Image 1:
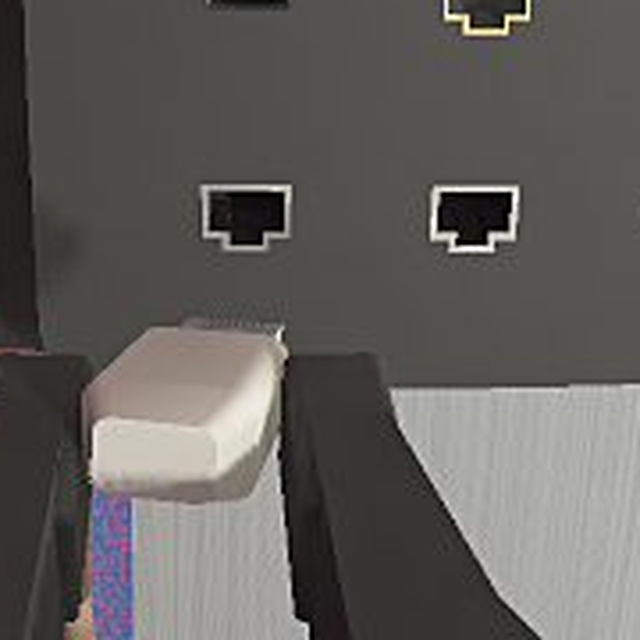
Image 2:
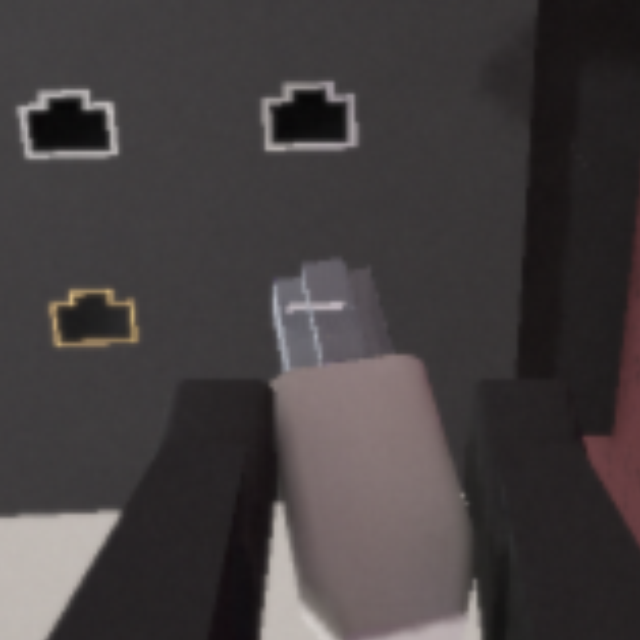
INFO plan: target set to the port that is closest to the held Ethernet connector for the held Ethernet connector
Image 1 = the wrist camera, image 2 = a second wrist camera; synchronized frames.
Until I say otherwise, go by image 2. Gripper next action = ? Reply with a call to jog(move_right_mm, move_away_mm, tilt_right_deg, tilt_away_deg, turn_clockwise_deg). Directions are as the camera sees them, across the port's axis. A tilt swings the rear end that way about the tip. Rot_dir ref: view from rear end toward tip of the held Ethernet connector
jog(-0.7, 0.4, -8, -13, -1)
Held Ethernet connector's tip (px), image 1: (234, 346)
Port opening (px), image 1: (246, 211)
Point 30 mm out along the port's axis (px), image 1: (242, 290)
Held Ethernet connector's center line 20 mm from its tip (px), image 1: (203, 390)
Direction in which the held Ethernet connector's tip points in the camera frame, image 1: [0.21, -0.03, 0.98]
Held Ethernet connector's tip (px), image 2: (321, 291)
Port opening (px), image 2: (309, 122)
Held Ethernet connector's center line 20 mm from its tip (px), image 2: (353, 429)
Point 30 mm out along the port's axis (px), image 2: (313, 224)
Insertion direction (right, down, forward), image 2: [-0.06, -0.44, 0.90]
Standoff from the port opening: 46 mm
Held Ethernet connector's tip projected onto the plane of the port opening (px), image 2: (314, 120)
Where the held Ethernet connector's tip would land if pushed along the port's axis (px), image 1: (241, 213)
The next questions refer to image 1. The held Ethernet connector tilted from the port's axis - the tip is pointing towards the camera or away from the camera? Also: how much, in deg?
13 deg away
